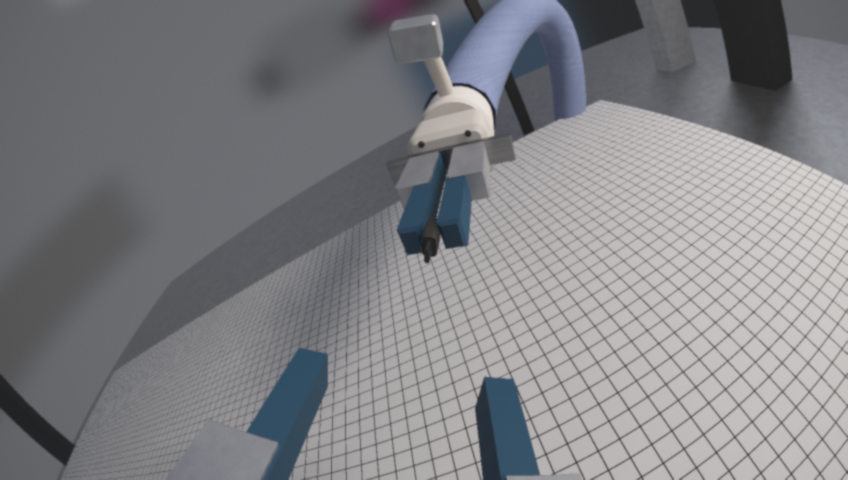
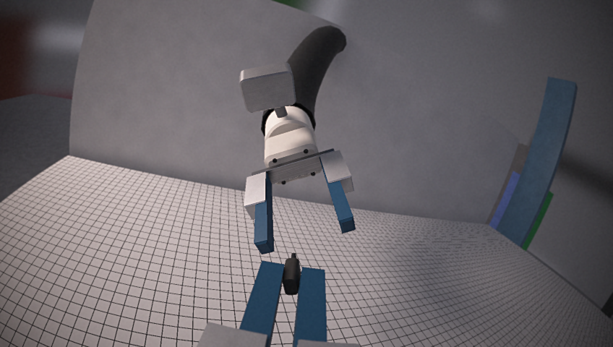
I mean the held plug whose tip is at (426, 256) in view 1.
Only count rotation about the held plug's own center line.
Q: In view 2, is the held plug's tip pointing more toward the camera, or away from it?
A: away
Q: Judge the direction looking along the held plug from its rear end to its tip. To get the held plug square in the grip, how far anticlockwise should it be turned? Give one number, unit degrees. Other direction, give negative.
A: -15
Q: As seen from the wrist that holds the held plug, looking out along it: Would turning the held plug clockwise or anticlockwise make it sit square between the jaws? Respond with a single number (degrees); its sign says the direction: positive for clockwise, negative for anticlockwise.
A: 15
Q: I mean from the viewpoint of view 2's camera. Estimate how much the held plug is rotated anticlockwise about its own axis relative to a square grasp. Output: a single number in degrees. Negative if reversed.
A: 15
